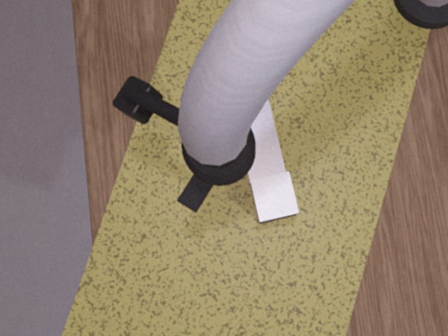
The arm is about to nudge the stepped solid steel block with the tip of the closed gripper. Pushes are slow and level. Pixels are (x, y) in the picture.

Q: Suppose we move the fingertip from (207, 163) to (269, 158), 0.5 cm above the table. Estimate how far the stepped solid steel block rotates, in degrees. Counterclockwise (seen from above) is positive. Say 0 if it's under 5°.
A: -33
